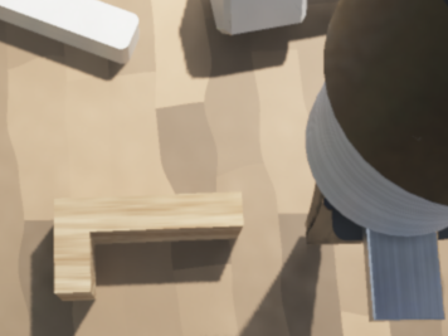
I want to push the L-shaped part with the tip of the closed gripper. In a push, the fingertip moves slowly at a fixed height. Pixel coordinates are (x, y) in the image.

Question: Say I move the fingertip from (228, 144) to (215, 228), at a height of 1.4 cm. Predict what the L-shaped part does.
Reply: It slides, and turns clockwise by about 20° (seen from above).
